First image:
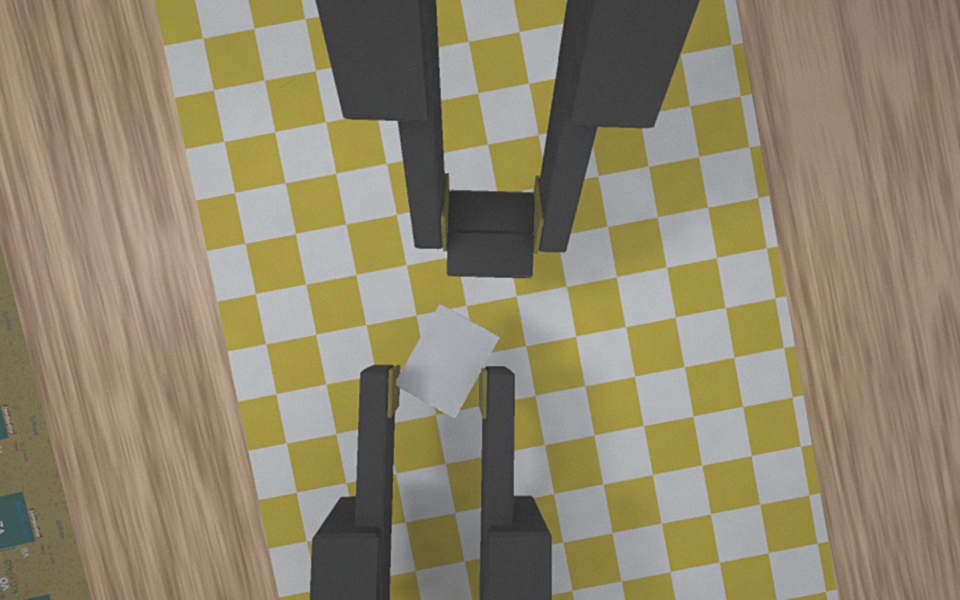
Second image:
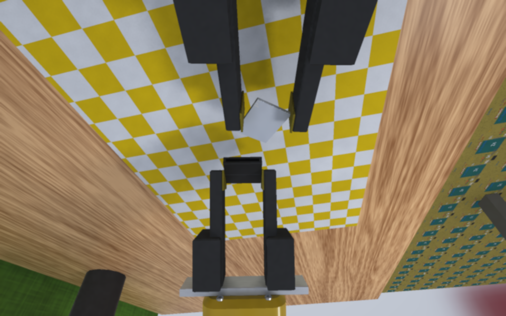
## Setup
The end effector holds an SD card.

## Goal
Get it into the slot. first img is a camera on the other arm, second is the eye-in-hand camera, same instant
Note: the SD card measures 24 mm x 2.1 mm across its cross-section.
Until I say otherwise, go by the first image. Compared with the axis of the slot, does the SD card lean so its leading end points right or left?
Right
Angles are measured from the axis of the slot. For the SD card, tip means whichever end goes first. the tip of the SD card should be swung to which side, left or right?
left
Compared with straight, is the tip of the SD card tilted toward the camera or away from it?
The tip is tilted 2° away from the camera.
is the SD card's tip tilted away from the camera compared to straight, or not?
yes
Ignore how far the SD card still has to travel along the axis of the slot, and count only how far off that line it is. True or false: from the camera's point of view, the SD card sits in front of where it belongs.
False
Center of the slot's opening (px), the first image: (489, 276)
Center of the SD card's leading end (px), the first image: (469, 320)
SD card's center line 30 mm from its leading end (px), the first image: (427, 396)
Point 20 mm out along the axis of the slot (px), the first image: (487, 336)
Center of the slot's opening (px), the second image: (242, 160)
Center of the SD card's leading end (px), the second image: (250, 136)
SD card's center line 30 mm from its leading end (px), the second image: (273, 108)
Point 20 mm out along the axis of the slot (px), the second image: (241, 142)
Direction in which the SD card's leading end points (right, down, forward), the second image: [-0.47, 0.51, 0.72]
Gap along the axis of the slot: 15 mm
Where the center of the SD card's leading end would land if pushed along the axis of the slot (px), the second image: (251, 149)
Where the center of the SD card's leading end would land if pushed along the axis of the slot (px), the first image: (471, 279)
